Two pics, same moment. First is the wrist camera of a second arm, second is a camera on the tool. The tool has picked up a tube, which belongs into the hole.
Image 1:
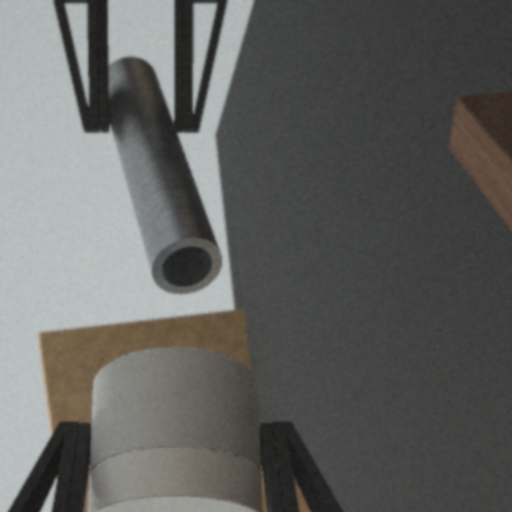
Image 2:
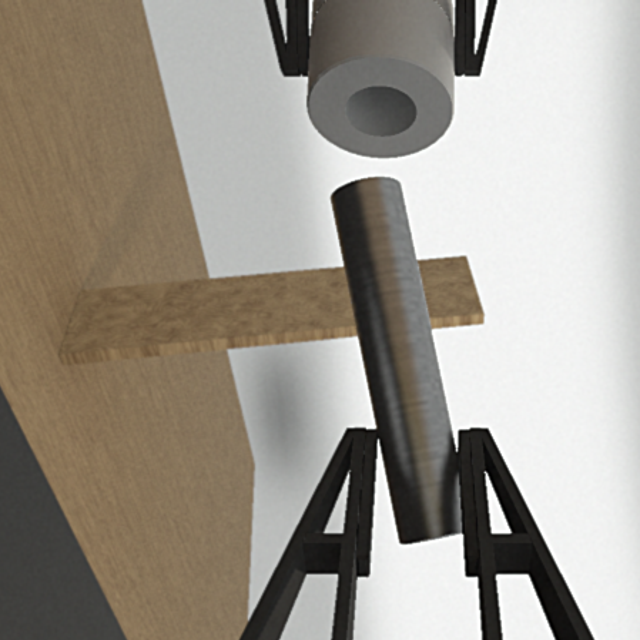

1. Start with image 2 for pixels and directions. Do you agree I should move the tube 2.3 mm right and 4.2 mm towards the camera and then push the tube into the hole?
No. That move goes the wrong way. Swing the tube's rear end 13° left and 13° towards the camera, pivoting on its tip. Shift the tube 2.3 mm right and 4.2 mm away from the camera. Then push it straight in.
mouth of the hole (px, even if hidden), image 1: (175, 386)
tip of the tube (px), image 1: (187, 267)
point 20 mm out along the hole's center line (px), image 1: (175, 284)
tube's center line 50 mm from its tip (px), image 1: (136, 107)
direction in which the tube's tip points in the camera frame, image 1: [0.20, 0.78, -0.59]
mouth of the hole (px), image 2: (380, 112)
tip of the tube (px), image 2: (366, 192)
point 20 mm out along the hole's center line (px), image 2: (379, 204)
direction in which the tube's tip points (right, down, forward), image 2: [-0.20, -0.98, 0.09]
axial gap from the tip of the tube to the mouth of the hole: 20.5 mm
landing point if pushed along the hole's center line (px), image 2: (368, 95)
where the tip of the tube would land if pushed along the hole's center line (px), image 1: (187, 374)
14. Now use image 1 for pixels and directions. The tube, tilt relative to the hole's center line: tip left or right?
right
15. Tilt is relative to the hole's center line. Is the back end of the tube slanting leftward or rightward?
It slants leftward.
